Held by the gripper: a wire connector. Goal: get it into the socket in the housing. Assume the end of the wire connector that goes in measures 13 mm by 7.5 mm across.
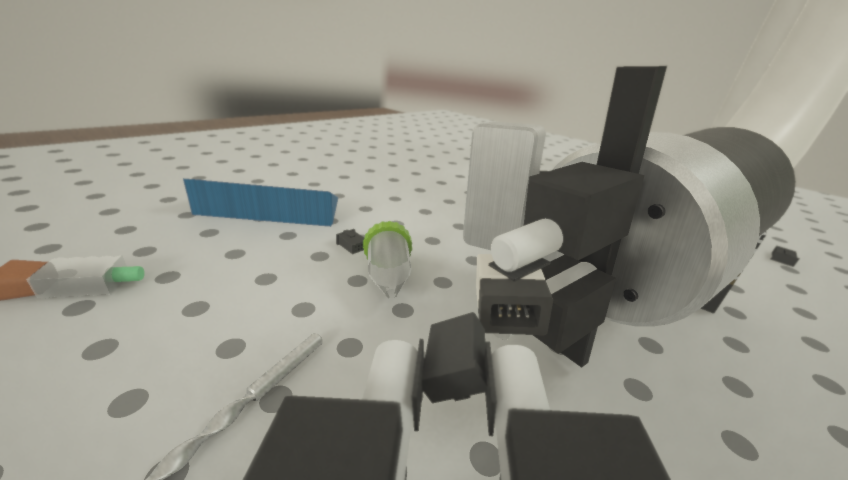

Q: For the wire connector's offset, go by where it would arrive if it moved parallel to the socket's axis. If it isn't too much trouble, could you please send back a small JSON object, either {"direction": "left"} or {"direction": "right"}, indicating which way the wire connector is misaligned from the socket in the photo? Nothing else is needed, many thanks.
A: {"direction": "left"}
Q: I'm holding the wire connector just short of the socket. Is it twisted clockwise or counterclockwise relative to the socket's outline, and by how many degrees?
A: Counterclockwise, 27 degrees.
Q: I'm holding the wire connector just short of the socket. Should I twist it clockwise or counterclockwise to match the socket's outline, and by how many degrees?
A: Clockwise, 27 degrees.
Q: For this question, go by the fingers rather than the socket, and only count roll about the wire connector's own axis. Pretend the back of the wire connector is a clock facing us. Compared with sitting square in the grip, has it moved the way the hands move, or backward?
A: It has moved backward, 27°.
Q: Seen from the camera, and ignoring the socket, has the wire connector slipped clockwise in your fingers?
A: No
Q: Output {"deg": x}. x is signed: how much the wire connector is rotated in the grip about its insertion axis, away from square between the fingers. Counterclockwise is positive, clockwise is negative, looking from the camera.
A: {"deg": 27}
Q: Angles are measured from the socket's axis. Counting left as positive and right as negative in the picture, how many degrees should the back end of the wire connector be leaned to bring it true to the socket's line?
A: -4°
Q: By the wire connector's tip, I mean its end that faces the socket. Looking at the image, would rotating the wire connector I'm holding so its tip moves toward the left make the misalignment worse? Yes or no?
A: No
